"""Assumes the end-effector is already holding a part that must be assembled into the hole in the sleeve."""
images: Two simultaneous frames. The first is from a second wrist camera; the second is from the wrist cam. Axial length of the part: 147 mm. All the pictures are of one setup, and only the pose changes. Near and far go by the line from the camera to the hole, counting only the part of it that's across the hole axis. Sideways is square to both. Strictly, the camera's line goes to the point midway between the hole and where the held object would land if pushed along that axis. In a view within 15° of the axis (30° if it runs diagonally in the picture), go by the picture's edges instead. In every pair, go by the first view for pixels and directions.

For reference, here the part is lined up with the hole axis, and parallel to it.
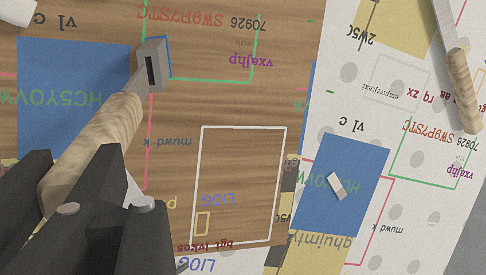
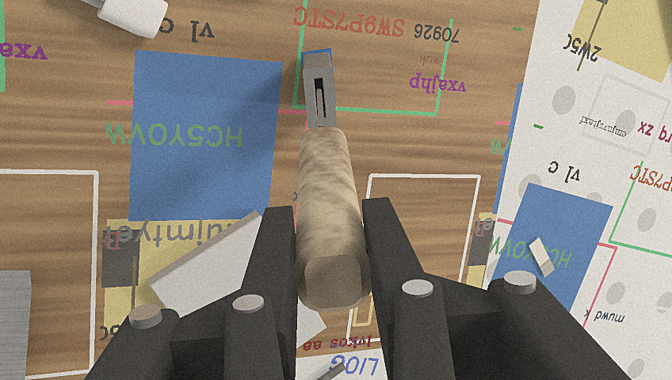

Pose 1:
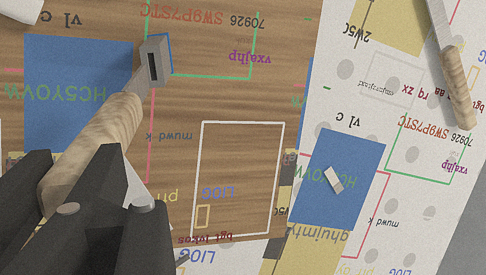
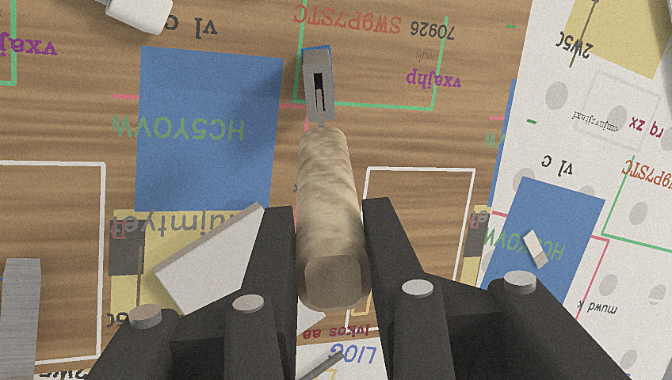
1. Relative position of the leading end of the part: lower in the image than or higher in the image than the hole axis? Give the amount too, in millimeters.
0.0 mm
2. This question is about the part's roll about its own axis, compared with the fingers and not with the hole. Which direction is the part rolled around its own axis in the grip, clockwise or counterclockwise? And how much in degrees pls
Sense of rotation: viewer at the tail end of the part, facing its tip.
0.0 degrees
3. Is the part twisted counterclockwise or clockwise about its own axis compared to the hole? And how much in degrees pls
0.0 degrees
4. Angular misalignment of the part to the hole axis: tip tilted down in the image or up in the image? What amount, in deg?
0.0 degrees
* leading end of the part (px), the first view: (146, 75)

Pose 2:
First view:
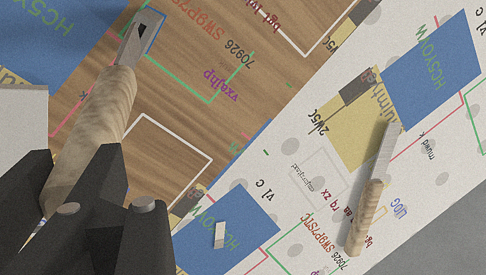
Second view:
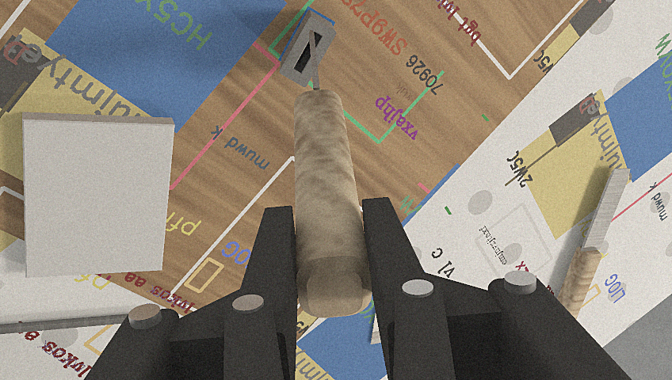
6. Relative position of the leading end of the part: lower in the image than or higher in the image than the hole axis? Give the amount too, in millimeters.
3.2 mm higher
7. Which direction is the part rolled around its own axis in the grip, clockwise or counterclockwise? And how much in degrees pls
0.1 degrees clockwise
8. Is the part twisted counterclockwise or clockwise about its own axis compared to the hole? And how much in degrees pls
35.1 degrees counterclockwise
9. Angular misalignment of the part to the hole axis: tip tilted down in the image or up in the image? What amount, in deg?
11.7 degrees up
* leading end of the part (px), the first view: (137, 33)

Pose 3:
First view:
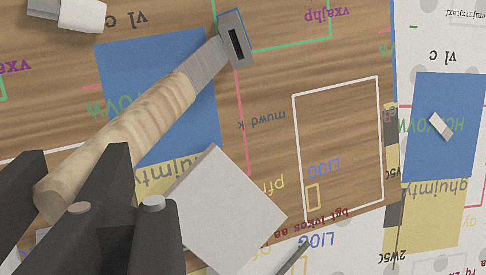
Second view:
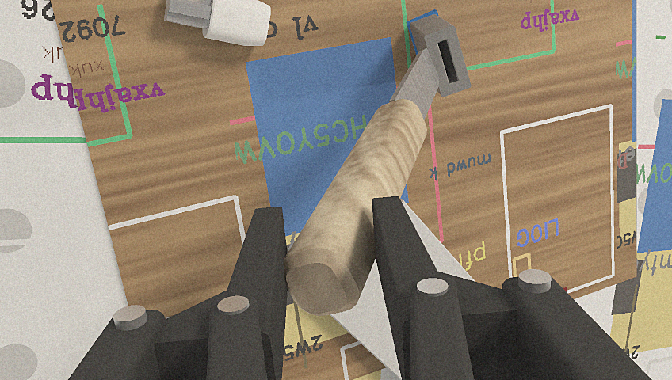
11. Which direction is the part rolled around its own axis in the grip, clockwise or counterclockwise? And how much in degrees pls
21.8 degrees counterclockwise
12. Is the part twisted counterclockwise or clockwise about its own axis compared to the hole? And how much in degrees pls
5.9 degrees counterclockwise
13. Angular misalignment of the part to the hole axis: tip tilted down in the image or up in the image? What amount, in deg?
7.0 degrees up
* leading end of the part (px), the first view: (223, 45)

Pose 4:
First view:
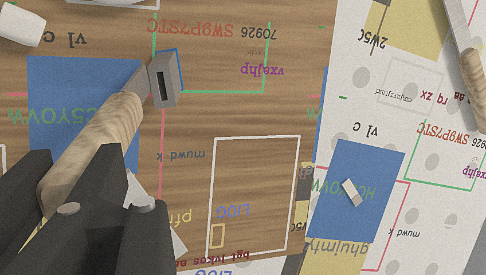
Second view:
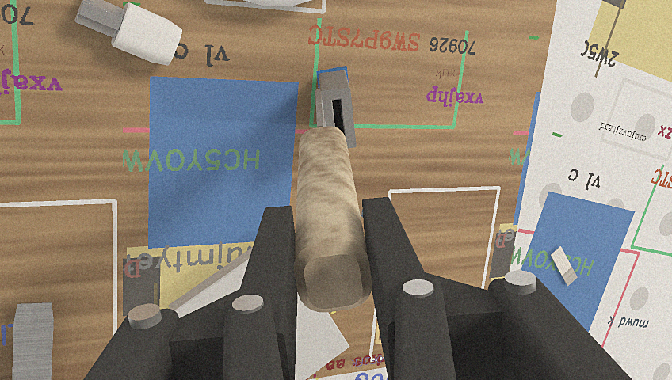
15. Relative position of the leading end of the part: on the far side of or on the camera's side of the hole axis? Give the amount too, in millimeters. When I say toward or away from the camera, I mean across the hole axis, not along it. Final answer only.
2.3 mm to the camera's side
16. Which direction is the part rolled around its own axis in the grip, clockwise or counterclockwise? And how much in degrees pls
3.6 degrees counterclockwise
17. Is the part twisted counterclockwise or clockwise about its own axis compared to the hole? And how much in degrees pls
1.6 degrees counterclockwise
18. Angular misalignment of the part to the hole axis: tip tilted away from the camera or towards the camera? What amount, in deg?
0.0 degrees
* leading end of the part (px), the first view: (146, 75)

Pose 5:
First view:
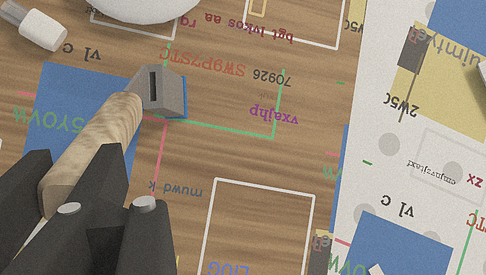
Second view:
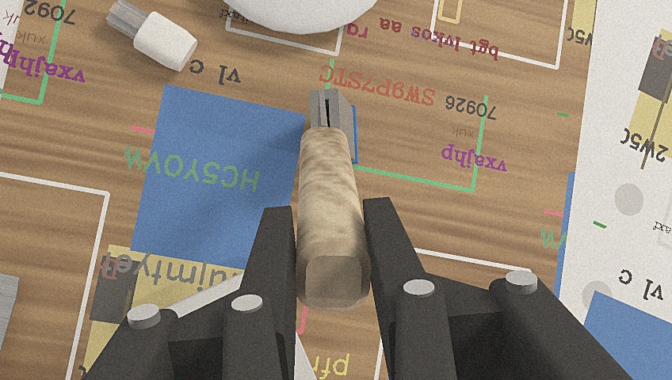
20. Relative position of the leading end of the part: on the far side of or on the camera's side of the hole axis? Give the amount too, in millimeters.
2.3 mm to the far side
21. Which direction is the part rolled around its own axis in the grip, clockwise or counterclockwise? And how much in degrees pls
6.8 degrees clockwise
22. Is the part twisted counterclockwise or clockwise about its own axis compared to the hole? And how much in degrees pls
6.8 degrees clockwise
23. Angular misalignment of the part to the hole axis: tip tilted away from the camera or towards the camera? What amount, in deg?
22.9 degrees away
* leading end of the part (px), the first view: (146, 75)
